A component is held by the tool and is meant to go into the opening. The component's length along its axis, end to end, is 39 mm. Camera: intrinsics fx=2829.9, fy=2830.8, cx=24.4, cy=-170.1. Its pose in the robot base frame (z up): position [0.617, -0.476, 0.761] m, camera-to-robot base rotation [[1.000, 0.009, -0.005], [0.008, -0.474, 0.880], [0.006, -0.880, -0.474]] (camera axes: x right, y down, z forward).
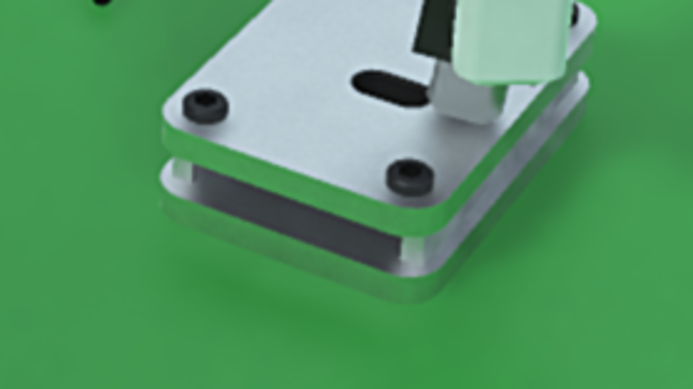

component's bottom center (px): (463, 107)
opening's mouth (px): (392, 88)
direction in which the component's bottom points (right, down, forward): [-0.08, 0.77, 0.63]
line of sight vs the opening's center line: 57°
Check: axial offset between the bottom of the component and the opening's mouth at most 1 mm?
yes
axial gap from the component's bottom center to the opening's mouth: 0.9 mm
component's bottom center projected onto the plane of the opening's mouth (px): (463, 113)
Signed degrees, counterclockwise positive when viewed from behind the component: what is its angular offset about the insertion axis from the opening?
+15
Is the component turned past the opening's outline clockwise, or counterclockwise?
counterclockwise
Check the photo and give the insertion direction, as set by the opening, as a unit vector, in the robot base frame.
[0.00, 0.00, -1.00]
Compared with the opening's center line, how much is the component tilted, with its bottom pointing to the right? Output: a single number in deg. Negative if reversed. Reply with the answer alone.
-6
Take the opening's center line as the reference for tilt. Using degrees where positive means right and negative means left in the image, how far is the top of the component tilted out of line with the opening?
6°
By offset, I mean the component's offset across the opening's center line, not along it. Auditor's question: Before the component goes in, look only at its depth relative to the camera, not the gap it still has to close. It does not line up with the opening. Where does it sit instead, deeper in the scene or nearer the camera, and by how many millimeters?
Nearer the camera, 4.2 mm
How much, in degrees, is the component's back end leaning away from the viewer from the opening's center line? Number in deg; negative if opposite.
-10
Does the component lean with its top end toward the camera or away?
toward
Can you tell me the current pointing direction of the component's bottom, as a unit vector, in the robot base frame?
[-0.08, 0.19, -0.98]
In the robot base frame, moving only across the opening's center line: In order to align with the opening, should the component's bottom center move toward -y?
no
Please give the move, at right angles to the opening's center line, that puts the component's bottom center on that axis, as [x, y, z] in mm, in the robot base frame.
[-8.7, 5.7, 0.0]
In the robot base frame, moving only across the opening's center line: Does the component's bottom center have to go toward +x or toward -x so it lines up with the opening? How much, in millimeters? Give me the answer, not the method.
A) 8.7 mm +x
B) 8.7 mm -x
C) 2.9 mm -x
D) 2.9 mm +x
B
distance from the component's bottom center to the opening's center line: 10.4 mm
